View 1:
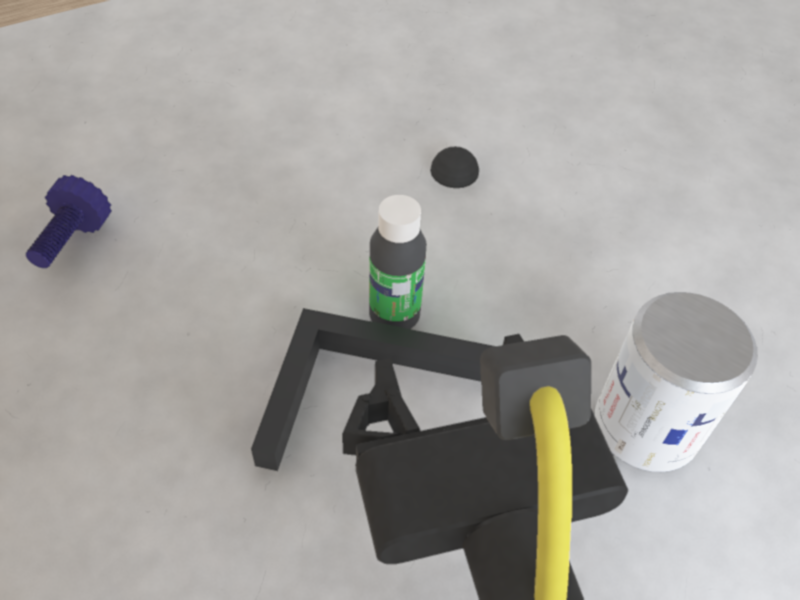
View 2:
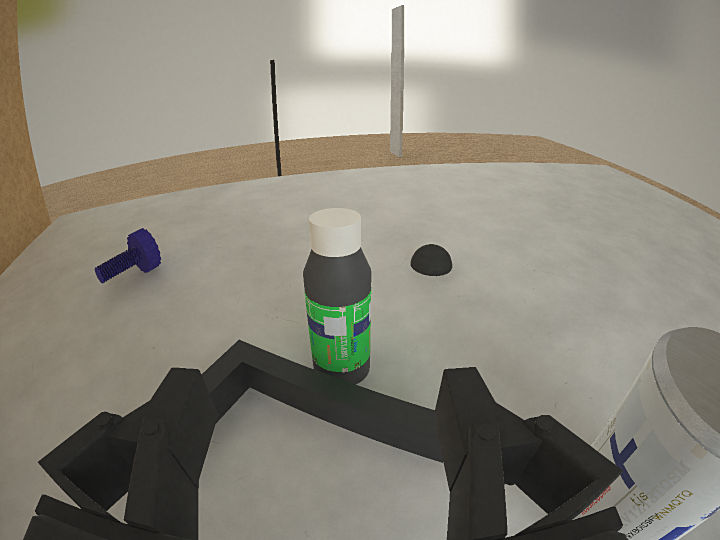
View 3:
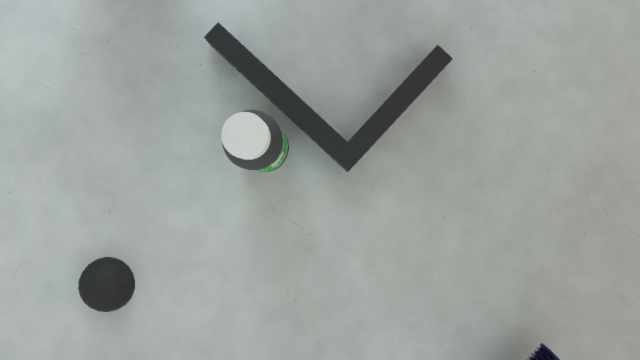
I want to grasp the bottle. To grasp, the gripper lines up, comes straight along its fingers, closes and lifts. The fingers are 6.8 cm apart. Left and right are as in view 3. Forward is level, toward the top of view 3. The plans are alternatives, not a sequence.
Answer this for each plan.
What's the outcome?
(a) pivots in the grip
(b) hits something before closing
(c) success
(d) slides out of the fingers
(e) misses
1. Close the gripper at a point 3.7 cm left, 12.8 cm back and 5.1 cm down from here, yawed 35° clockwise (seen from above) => c
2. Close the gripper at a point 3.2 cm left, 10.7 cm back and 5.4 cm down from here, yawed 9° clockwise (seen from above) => c
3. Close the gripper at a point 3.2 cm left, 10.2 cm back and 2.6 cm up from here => e
